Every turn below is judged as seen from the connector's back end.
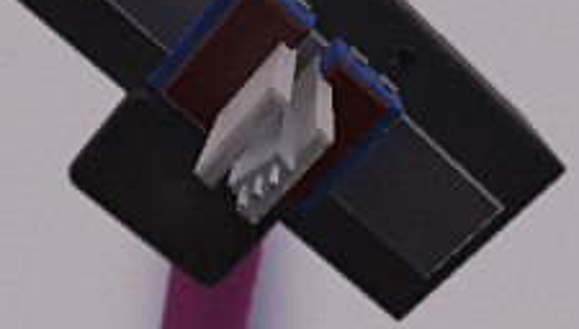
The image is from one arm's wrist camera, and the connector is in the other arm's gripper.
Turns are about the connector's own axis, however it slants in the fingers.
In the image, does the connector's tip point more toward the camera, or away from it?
toward

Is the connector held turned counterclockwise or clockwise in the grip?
counterclockwise
